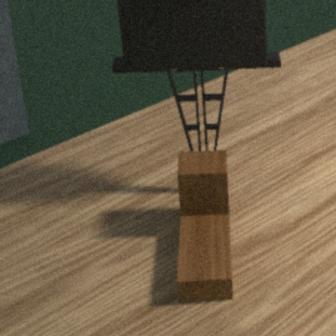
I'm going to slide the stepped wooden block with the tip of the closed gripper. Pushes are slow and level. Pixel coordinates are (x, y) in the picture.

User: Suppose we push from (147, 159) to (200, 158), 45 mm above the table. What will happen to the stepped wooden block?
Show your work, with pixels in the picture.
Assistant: In the picture, it goes mostly right.
The center of mass is at (204, 217). Projected to the push's height, it's at (202, 183).
The push's line passes above the center of mass.
Pushing right, above the center of mass, turns it clockwise.
Answer: It slides, and turns clockwise by about 15° (seen from above).
